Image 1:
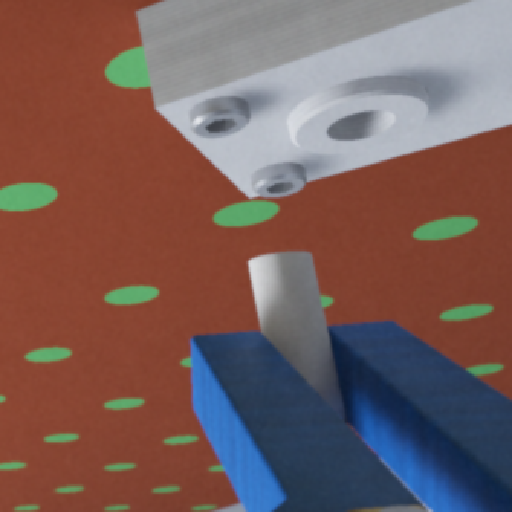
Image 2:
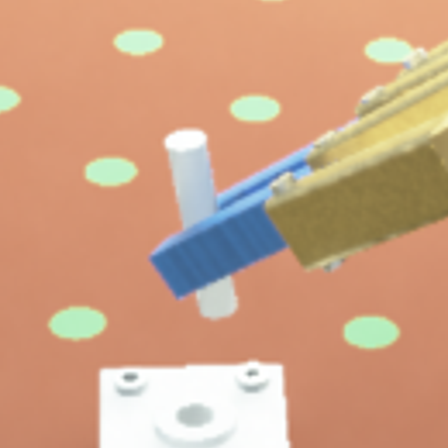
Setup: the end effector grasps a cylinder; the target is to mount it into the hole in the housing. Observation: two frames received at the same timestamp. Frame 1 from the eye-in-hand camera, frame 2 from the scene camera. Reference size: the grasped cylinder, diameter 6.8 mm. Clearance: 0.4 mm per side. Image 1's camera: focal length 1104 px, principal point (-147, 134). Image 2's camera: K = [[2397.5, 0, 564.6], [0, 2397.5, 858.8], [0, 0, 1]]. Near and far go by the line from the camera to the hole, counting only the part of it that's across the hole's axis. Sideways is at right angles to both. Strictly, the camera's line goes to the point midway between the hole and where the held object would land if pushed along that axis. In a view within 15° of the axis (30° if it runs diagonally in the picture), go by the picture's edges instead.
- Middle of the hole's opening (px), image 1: (360, 125)
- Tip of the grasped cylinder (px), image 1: (279, 258)
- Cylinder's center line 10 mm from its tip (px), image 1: (297, 346)
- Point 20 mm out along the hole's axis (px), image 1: (407, 285)
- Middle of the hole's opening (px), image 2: (195, 415)
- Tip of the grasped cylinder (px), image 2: (218, 308)
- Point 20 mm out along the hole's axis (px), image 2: (188, 323)
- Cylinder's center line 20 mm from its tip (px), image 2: (199, 209)
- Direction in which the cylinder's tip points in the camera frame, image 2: [0.07, 0.73, 0.68]
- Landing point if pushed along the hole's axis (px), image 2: (223, 378)
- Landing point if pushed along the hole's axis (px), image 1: (250, 139)
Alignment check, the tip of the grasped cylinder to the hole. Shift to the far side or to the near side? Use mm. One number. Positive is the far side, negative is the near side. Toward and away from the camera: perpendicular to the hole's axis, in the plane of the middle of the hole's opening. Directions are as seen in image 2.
-11
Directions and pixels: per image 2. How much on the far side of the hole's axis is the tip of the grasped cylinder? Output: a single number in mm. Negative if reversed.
11
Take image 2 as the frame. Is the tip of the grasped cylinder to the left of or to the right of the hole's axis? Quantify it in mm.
6 mm right
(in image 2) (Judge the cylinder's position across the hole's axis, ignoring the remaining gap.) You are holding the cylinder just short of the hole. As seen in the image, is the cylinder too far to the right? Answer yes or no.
Yes
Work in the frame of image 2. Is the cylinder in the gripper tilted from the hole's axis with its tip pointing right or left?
Right
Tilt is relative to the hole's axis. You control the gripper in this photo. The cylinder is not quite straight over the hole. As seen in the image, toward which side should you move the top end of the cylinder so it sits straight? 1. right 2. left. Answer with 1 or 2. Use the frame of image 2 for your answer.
1
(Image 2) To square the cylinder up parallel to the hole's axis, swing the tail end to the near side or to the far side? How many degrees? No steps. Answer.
3.8 degrees to the near side
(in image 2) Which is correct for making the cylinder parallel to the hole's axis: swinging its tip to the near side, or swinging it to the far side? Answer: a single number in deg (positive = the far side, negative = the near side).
3.8
